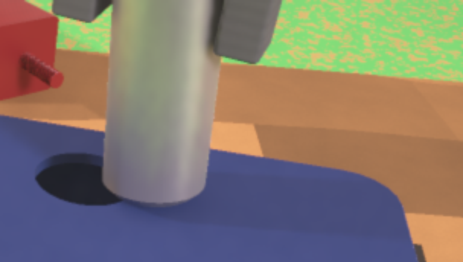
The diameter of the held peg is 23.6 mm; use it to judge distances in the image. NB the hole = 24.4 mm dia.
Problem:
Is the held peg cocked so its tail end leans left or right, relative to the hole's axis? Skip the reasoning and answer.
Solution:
left
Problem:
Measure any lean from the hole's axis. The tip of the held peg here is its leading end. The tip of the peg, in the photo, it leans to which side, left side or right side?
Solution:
right
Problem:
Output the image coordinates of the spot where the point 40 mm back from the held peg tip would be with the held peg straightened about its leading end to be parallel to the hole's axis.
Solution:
(188, 15)
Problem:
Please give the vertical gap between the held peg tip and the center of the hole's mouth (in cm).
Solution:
0.13 cm
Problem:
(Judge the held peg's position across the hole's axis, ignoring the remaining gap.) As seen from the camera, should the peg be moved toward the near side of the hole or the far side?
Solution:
far
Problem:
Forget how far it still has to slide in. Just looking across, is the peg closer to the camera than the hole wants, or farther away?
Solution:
closer
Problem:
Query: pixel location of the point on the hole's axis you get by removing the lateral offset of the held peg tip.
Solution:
(86, 173)
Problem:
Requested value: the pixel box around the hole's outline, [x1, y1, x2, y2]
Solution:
[34, 152, 136, 205]
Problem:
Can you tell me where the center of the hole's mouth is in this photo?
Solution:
(85, 178)
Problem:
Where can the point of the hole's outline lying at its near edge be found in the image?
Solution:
(79, 204)
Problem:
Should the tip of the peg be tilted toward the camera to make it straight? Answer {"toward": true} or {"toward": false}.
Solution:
{"toward": false}
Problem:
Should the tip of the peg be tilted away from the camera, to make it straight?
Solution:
Yes
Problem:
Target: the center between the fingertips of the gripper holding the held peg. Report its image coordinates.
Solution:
(160, 28)
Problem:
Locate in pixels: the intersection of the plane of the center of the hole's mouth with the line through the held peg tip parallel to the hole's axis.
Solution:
(151, 192)
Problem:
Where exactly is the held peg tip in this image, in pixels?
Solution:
(152, 187)
